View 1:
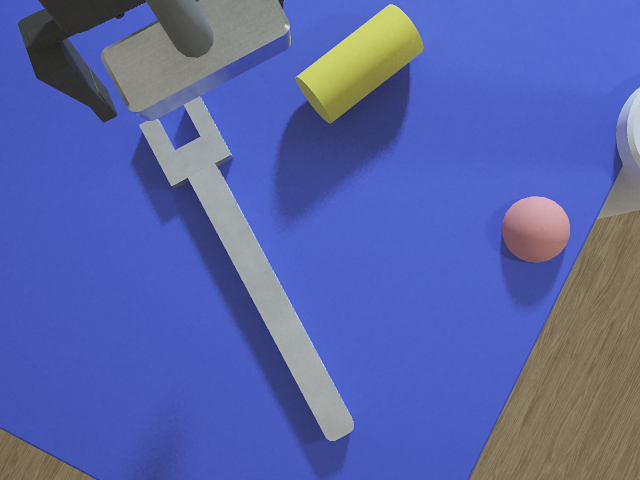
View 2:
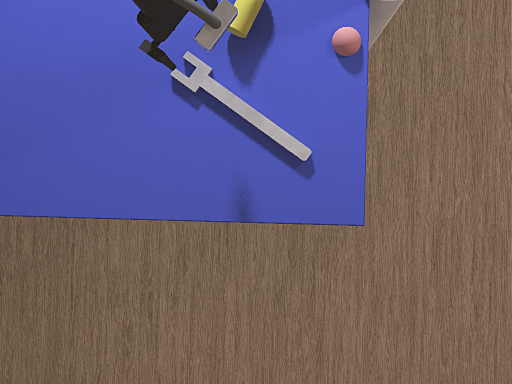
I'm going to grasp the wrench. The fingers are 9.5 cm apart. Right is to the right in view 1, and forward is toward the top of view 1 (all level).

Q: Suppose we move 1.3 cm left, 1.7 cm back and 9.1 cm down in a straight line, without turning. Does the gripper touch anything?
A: No.
